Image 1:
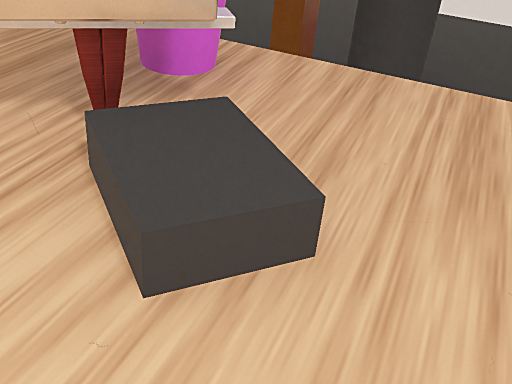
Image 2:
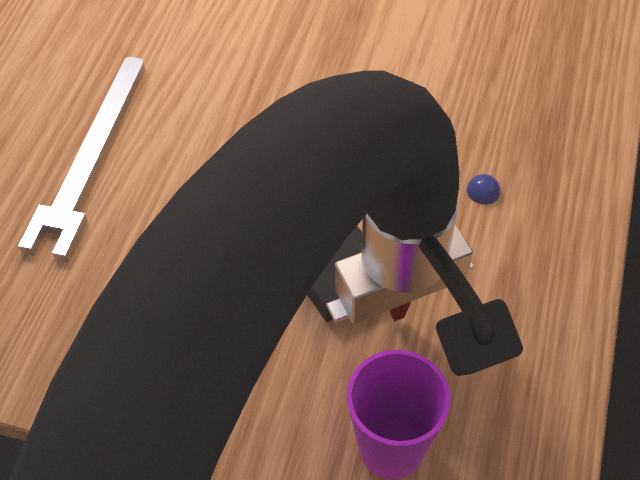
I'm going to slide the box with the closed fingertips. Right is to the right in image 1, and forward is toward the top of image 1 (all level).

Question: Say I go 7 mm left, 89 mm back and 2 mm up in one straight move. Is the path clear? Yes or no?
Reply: No
